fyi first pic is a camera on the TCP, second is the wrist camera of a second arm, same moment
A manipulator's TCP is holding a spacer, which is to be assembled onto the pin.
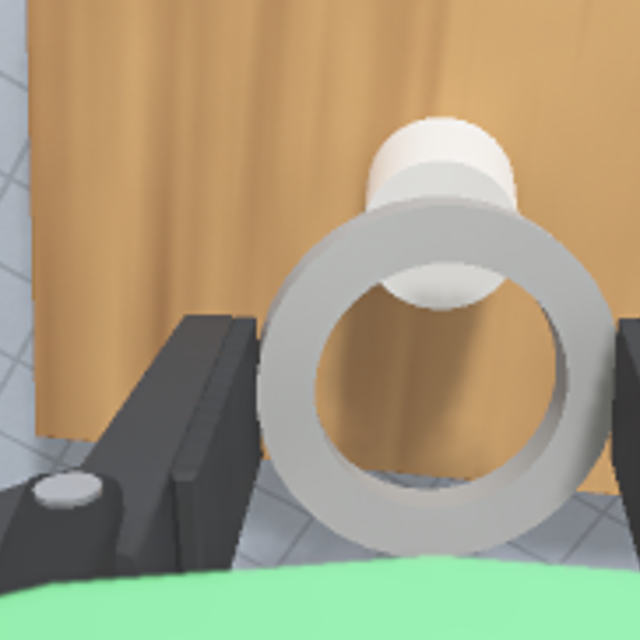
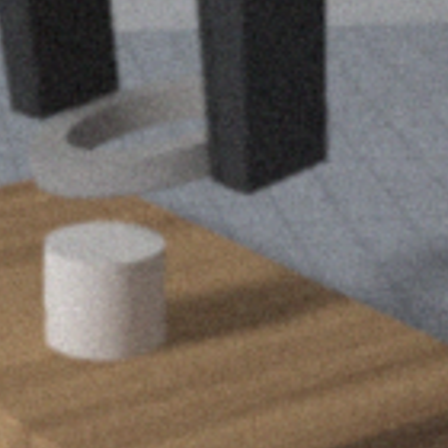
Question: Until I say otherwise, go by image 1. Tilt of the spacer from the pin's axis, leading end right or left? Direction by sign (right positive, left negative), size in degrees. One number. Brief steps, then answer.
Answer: Leading end at (435, 373)
10 mm back along its center line: (451, 405)
If it were straight, that would be at (435, 421)
The difference has a component of 16.6 px right
At about 10.19 px/mm, that's 16.6 / 10.19 = 1.6 mm
Its tail end leans asin(1.6 / 10) = 9° that way, so its leading end points left
Answer: -9
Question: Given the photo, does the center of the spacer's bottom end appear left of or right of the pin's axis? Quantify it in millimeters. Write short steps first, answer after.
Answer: Leading end at (435, 373), pin at (441, 236)
Gap along the axis ≈ 11.9 mm
Pushed straight on, it lands at (435, 324)
Its miss has a component of 5.3 px left
Scale that way ≈ 9.06 px/mm
Offset = 5.3 / 9.06 = 0.6 mm
Answer: Left, 0.6 mm
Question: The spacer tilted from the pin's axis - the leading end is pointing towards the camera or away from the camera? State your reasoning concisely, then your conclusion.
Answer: Leading end at (435, 373)
10 mm back along its center line: (451, 405)
If it were straight, that would be at (435, 421)
The difference has a component of 14.9 px towards the camera
At about 8.91 px/mm, that's 14.9 / 8.91 = 1.7 mm
Its tail end leans asin(1.7 / 10) = 10° that way, so its leading end points away from the camera
Answer: Away
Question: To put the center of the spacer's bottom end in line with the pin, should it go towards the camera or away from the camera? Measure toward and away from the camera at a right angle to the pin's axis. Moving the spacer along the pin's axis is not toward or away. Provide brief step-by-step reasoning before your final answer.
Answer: Image 1: leading end at (435, 373), pin at (441, 236)
Image 2: leading end at (161, 149), pin at (104, 242)
Let g be the gap along the axis, d the offset away from image 1's camera, and s the offset to the right in image 1
s ≈ -0.6 mm
In image 1 it looks 14.2 mm out along the axis: 0.38 g + 0.92 d = 14.2
In image 2 it looks 13.3 mm out along the axis: 0.94 g + 0.22 d + 0.26 s = 13.3
Solving: g = 11.8 mm, d = 10.5 mm
Answer: Towards
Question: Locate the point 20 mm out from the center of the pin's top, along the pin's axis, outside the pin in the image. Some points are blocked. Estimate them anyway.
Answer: (441, 317)
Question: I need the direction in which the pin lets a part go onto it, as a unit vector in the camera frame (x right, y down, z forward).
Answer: [-0.01, -0.48, 0.88]
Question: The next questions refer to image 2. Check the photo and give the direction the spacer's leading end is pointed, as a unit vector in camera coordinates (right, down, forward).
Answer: [0.21, 0.89, 0.41]
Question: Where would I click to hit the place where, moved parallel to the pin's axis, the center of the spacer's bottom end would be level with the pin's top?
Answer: (161, 227)
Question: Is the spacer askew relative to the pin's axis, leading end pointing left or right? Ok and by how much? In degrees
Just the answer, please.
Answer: Right, 13 deg
